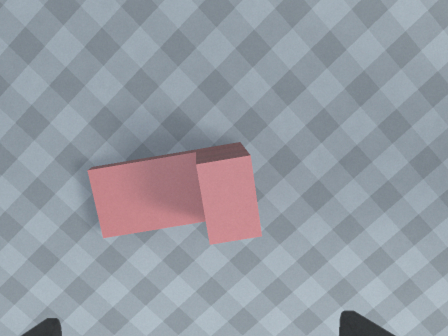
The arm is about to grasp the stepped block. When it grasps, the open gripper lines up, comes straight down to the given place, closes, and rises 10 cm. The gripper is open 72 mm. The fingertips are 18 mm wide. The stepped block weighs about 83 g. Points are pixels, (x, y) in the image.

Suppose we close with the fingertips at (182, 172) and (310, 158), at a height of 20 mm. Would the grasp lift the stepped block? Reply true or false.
true
